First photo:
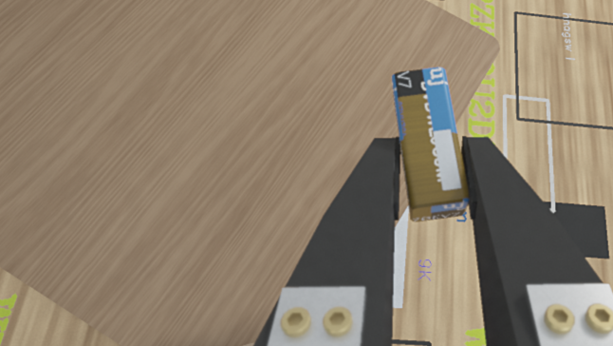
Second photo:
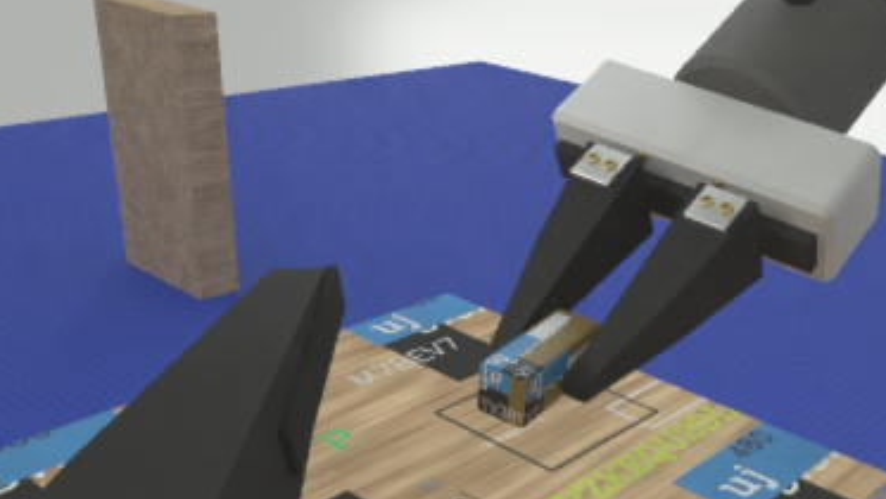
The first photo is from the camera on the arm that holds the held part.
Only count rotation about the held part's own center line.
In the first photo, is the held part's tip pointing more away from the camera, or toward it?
away
